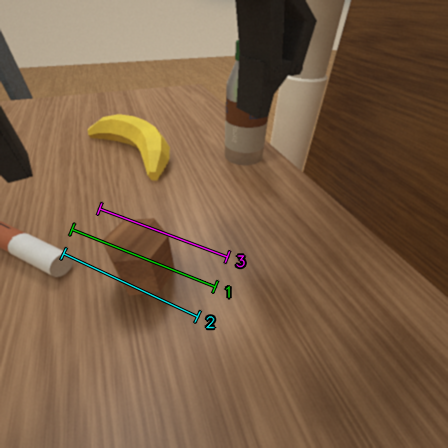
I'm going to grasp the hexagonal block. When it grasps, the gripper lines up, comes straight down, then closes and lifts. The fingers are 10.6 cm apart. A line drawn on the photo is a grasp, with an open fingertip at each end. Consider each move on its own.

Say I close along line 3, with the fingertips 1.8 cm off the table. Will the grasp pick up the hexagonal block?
No

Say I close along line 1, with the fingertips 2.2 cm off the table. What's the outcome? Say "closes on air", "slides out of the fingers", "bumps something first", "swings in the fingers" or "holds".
holds

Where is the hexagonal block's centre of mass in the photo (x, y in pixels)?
(141, 256)
